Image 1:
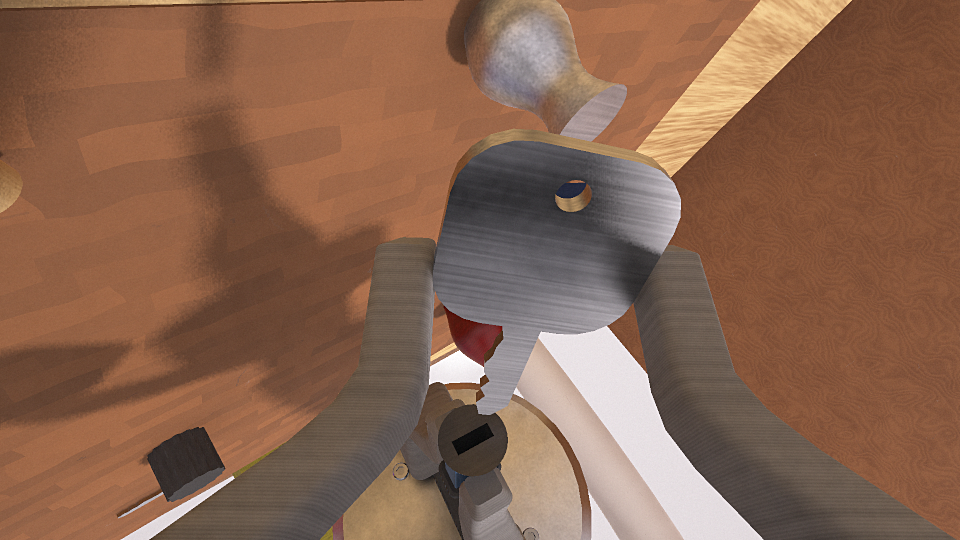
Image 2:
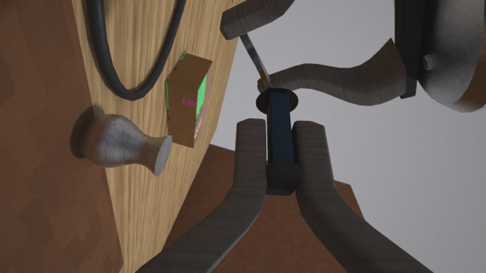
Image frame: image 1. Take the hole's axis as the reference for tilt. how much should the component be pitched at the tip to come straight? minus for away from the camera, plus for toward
-18°
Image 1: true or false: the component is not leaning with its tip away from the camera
true
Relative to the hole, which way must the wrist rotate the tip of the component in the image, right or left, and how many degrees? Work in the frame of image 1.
Right, 9 degrees
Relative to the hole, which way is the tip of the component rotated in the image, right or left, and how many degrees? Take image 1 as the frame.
Left, 9 degrees
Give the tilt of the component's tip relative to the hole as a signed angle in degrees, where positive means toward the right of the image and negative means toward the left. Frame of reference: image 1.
-9°
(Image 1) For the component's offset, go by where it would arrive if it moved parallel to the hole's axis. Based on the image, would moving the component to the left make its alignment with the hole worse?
No
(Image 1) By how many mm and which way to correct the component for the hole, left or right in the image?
1.3 mm left
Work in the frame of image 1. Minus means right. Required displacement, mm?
1.3 mm
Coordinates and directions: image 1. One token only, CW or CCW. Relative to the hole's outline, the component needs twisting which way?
CCW
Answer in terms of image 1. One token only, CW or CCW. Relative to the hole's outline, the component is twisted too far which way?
CW
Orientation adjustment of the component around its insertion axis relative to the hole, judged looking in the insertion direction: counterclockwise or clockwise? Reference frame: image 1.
counterclockwise
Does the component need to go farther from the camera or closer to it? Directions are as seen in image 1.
Closer to the camera, by 2.9 mm.
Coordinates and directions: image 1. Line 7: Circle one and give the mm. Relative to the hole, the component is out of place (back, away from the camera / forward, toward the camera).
Back, away from the camera, 2.9 mm
